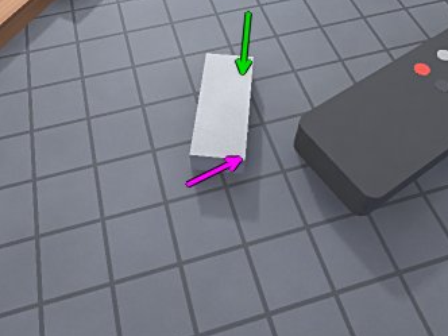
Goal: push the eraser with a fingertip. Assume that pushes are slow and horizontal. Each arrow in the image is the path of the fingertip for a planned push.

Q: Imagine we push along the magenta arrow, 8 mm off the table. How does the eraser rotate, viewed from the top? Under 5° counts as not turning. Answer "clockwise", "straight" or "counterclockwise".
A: counterclockwise
